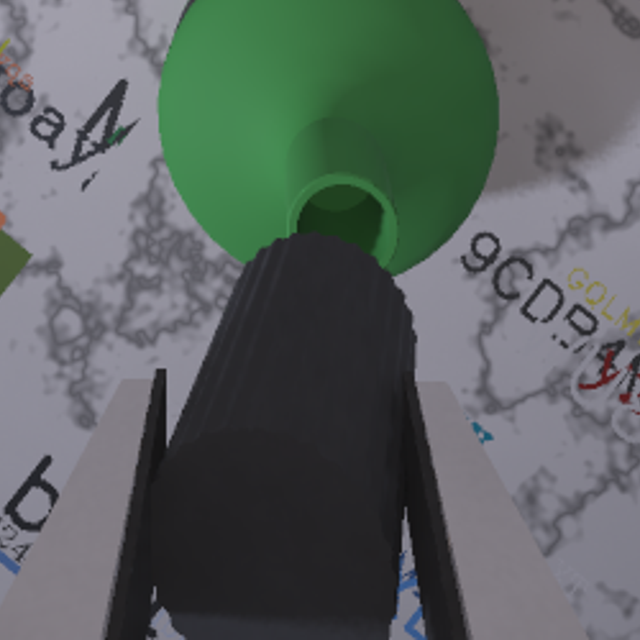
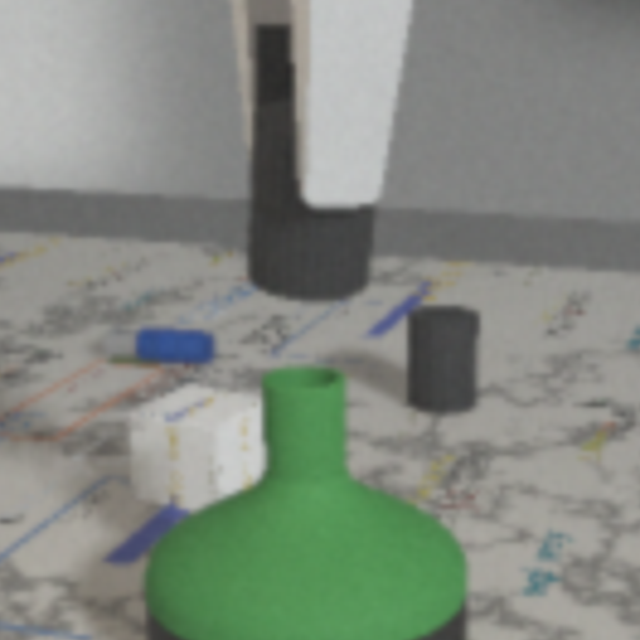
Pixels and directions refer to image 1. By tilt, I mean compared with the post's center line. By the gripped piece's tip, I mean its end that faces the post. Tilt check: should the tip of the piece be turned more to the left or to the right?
left

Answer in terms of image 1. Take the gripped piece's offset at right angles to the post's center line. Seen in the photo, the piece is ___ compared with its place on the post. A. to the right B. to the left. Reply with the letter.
B

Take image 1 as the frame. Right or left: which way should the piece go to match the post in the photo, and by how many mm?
Right, 3.8 mm
